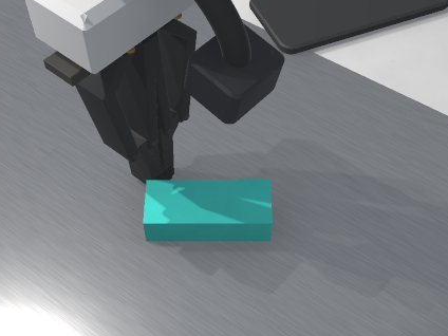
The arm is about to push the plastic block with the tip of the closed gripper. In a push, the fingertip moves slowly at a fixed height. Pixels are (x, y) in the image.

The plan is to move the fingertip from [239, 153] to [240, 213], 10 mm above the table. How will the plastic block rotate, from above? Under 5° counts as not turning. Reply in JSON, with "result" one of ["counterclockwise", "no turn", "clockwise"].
{"result": "clockwise"}
